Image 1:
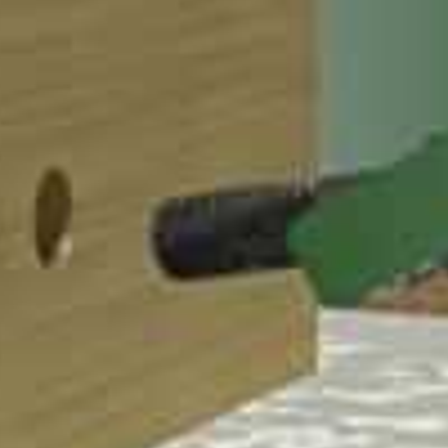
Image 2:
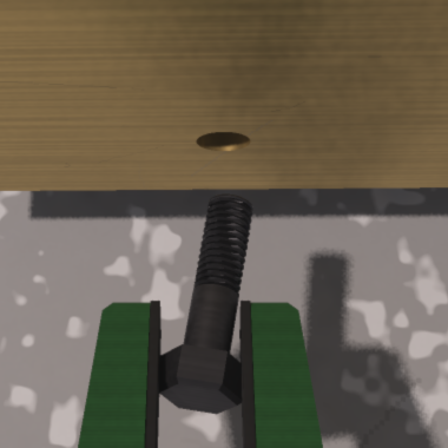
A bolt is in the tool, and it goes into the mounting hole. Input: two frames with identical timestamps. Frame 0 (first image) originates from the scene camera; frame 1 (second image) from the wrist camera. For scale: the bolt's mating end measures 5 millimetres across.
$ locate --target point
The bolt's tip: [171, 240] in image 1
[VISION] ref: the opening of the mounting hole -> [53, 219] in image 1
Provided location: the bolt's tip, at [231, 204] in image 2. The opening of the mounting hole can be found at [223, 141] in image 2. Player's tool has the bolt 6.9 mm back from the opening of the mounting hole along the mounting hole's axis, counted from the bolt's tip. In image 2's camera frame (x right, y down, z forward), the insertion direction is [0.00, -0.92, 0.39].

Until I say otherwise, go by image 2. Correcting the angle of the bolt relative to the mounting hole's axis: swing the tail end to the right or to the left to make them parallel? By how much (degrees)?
Right, 9 deg
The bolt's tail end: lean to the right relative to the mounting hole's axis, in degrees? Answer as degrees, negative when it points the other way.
-9
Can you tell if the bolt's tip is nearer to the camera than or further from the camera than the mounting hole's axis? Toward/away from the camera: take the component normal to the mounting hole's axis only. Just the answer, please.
Further
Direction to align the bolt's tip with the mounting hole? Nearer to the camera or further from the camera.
Nearer
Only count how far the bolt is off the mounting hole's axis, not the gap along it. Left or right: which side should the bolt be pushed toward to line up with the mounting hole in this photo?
left
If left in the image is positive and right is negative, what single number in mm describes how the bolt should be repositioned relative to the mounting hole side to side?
+0.8 mm
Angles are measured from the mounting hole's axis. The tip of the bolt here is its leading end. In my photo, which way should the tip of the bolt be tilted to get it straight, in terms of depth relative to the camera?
Toward the camera
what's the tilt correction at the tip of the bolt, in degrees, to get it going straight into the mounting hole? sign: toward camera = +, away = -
+10°
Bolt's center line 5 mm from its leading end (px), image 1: [247, 230]
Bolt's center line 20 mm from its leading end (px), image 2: [201, 379]
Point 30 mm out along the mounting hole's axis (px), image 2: [225, 420]
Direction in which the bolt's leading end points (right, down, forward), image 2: [0.16, -0.83, 0.54]
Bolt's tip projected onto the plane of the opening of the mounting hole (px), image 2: [230, 144]
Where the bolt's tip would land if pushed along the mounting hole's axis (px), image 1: [59, 235]
